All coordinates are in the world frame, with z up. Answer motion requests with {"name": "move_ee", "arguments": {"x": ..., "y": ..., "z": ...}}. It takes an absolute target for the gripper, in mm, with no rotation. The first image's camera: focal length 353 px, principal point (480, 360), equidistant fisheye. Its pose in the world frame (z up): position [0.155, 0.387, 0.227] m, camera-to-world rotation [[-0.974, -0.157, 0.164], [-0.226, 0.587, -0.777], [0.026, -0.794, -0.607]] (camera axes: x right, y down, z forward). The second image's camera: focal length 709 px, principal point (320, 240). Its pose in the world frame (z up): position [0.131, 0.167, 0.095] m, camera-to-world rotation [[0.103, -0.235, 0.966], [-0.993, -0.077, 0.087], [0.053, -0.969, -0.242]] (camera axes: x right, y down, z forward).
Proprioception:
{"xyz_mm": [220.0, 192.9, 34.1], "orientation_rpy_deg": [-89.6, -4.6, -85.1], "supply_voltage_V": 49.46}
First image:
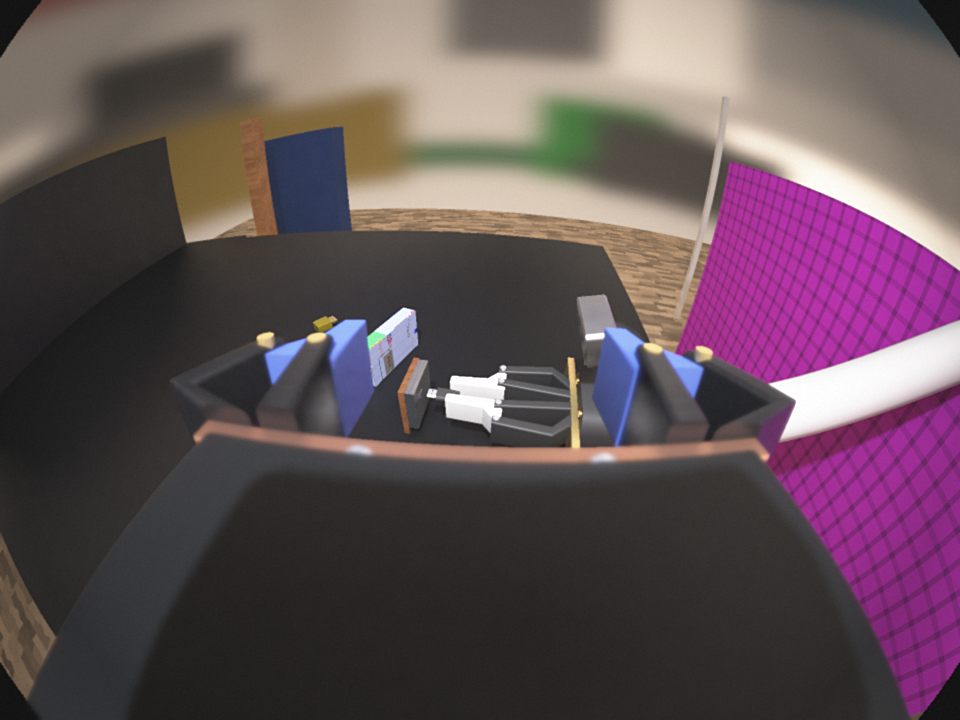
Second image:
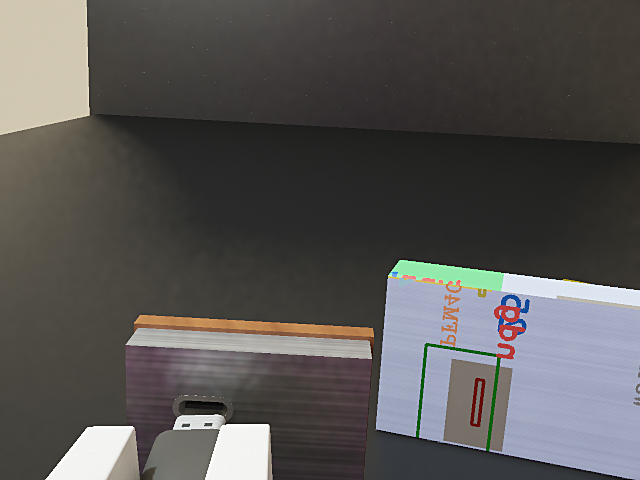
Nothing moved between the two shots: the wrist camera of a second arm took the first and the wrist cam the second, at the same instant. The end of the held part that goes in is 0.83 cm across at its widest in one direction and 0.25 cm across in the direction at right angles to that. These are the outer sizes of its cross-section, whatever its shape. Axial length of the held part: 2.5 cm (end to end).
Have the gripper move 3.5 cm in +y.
{"name": "move_ee", "arguments": {"x": 220.0, "y": 227.9, "z": 34.1}}

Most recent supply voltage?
49.46 V
